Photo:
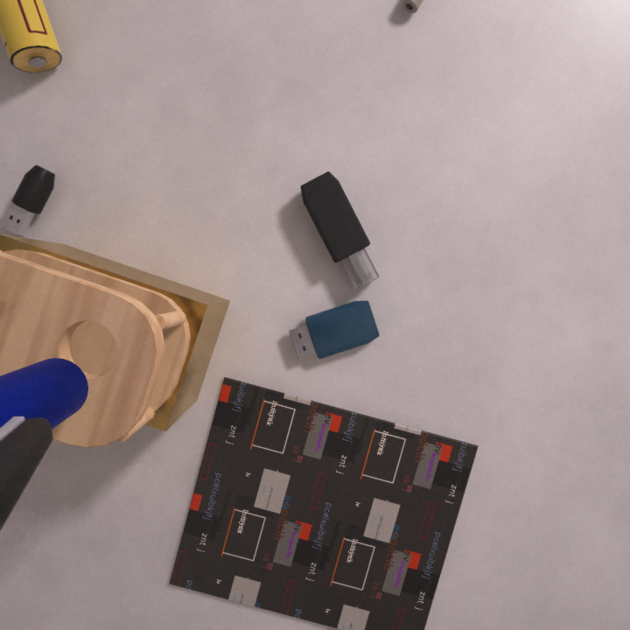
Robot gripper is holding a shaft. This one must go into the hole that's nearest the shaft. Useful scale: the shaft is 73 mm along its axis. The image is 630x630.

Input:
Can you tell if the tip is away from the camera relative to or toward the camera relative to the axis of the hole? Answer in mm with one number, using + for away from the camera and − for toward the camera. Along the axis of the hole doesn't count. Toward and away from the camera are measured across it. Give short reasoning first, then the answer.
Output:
Tip at (56, 388), hole at (87, 349)
Gap along the axis ≈ 10.3 mm
Pushed straight in, it lands at (74, 381)
Its miss has a component of 23.3 px away from the camera
Scale that way ≈ 3.36 px/mm
Offset = 23.3 / 3.36 = 6.9 mm
Answer: 6.9
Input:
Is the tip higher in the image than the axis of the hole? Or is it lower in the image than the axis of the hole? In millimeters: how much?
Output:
lower, 7.4 mm
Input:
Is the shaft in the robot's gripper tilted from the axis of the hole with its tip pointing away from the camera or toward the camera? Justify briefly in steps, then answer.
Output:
If it were straight, the shaft would be seen about 30° from end-on
It's seen about 24° from end-on
Its back end leans 30 - 24 = 6° toward the camera, so its tip points away from the camera
Answer: away
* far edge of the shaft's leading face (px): (25, 399)
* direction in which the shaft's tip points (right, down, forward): [-0.11, -0.05, 0.99]
